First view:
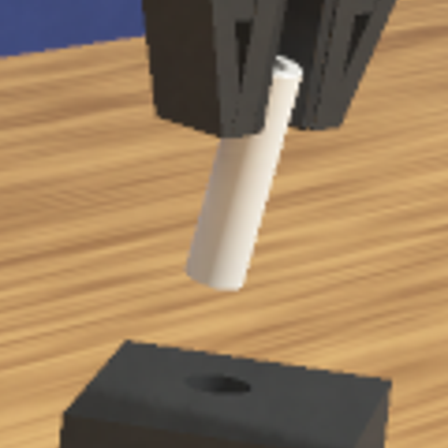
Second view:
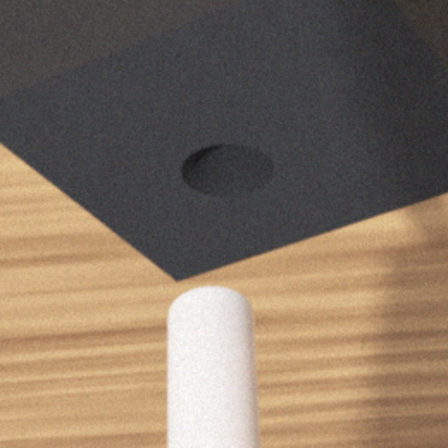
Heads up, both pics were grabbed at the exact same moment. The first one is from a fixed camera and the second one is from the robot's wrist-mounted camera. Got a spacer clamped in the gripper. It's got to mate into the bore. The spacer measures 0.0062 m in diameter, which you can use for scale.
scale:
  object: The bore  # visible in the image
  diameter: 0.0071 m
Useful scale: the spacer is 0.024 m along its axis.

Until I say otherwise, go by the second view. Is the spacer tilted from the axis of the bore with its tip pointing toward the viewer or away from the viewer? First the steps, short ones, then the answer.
If it were straight, the spacer would be seen about 62° from end-on
It's seen about 50° from end-on
Its back end leans 62 - 50 = 12° toward the viewer, so its tip points away from the viewer
=> Away
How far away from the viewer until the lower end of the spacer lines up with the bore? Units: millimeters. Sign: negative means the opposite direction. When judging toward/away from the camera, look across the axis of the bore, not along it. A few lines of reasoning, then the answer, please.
The second view: tip at (211, 315), bore at (227, 171)
The first view: tip at (213, 276), bore at (217, 384)
Let g be the gap along the axis, d the offset away from the second view's camera, and s the offset to the right in the second view
s ≈ -1.4 mm
In the second view it looks 10.3 mm out along the axis: 0.83 g + 0.56 d = 10.3
In the first view it looks -1.5 mm across the axis (right is positive): -0.78 d - 0.63 s = -1.5
Solving: g = 10.3 mm, d = 3.1 mm
=> -3.1
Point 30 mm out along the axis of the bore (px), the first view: (247, 96)
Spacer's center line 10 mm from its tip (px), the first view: (238, 187)
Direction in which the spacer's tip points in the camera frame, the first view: [-0.23, 0.92, 0.32]
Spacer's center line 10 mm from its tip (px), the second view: (213, 431)
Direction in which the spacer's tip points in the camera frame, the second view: [-0.07, -0.62, 0.78]
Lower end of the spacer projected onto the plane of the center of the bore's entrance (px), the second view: (209, 194)
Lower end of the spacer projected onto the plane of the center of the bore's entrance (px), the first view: (203, 375)
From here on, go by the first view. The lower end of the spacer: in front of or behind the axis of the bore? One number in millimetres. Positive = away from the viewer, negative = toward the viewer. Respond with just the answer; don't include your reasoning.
3.1
